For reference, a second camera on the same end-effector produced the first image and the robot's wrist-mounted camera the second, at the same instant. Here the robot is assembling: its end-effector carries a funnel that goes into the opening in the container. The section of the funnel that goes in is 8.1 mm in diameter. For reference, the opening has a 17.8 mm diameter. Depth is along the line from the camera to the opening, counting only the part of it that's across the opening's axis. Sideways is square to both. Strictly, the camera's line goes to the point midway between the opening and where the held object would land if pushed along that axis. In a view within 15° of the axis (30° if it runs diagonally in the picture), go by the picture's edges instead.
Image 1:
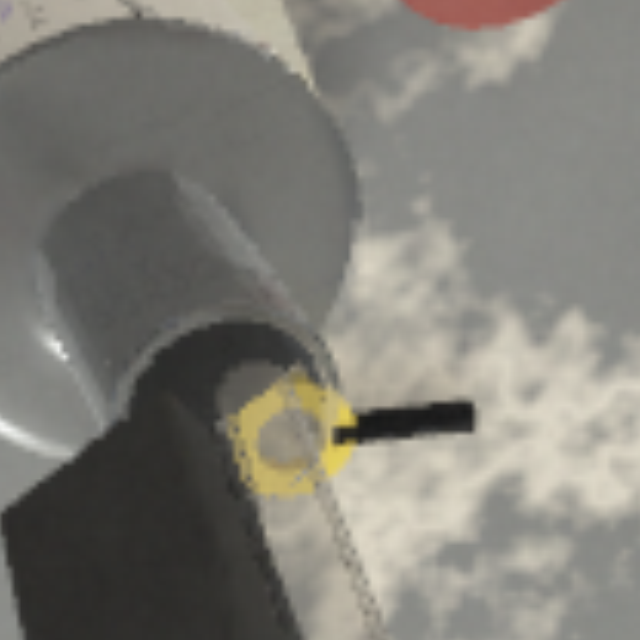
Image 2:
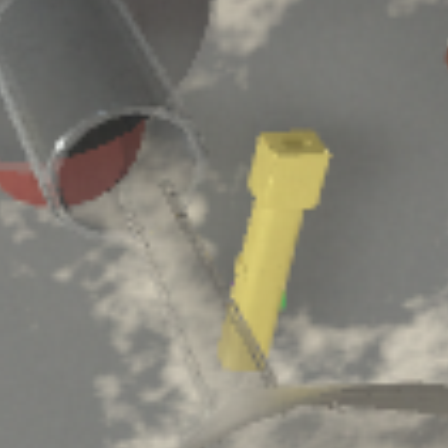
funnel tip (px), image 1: (254, 394)
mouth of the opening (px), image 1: (225, 411)
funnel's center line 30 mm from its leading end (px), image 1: (314, 581)
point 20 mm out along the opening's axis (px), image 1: (288, 515)
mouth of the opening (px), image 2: (126, 175)
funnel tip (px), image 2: (145, 193)
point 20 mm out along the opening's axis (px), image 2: (172, 267)
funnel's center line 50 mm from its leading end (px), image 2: (254, 425)
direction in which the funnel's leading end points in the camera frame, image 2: [-0.04, -0.50, 0.87]
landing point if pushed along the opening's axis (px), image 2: (142, 187)
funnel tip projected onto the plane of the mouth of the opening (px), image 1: (250, 387)
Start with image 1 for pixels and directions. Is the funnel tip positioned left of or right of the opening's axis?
right
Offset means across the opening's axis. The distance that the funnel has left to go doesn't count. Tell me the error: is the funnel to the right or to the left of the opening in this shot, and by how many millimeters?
To the right, 2.0 millimeters
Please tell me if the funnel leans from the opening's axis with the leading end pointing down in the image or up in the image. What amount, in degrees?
up, 4 degrees
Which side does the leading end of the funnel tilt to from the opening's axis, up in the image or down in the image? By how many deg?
up, 4 degrees
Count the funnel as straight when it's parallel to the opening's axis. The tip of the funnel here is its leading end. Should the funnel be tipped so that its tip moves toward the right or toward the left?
Its tip should move toward the left.
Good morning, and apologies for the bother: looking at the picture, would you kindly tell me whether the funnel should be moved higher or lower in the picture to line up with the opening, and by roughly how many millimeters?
Lower, by 2.3 mm
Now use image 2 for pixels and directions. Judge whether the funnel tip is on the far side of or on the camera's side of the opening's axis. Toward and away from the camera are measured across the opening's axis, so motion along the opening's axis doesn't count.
far side
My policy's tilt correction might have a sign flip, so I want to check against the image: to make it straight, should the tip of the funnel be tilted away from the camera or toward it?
The tip should be tilted toward the camera.
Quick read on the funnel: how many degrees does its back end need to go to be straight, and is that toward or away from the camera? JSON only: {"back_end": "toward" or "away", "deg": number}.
{"back_end": "away", "deg": 7}
